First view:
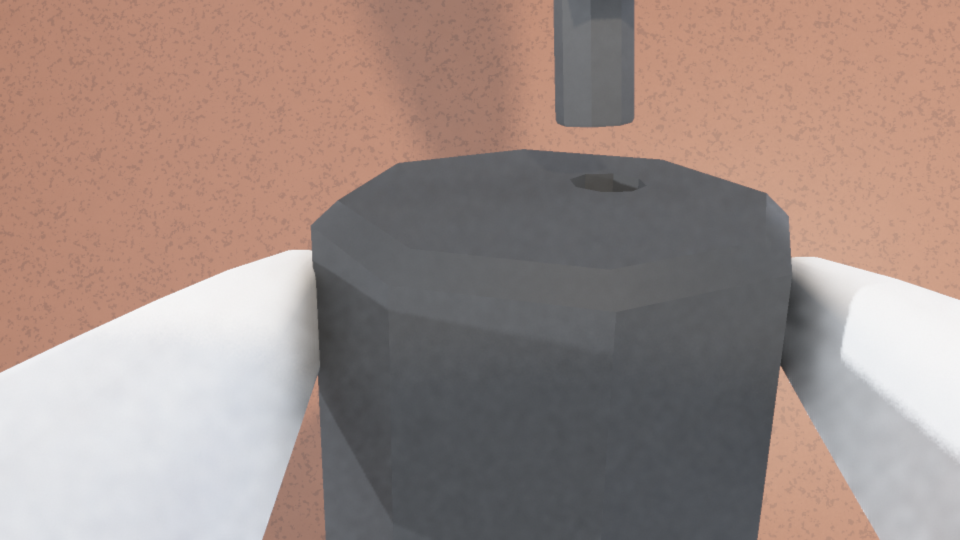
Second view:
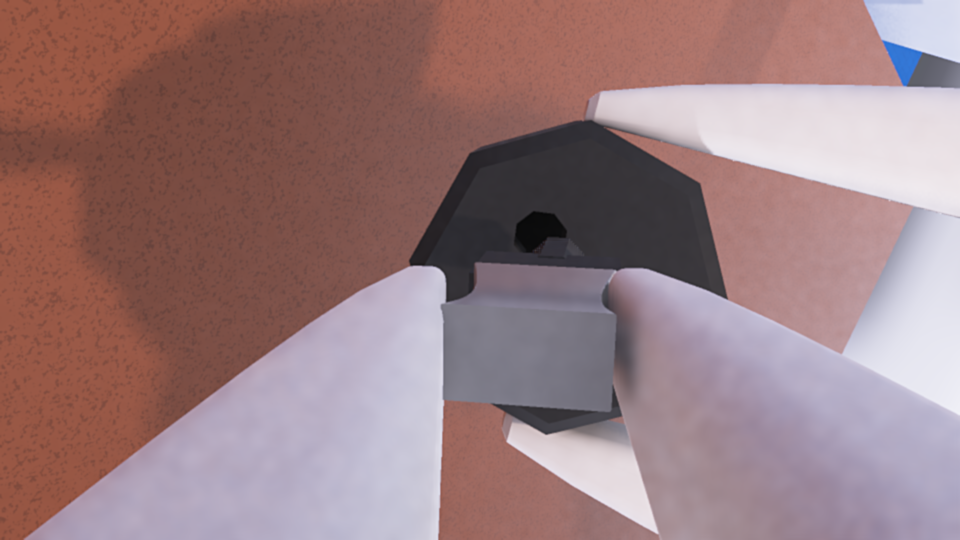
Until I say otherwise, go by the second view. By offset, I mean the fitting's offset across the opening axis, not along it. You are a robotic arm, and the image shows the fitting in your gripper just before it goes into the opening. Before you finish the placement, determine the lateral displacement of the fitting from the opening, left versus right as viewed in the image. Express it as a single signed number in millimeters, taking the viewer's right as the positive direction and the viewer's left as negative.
+2.3 mm

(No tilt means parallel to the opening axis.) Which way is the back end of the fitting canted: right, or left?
It's canted left.

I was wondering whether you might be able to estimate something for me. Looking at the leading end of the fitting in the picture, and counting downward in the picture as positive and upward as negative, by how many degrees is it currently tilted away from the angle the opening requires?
-2°

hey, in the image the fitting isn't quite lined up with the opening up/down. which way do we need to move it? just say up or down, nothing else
up

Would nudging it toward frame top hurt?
No

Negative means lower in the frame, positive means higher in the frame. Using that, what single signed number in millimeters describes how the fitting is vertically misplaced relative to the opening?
-2.6 mm
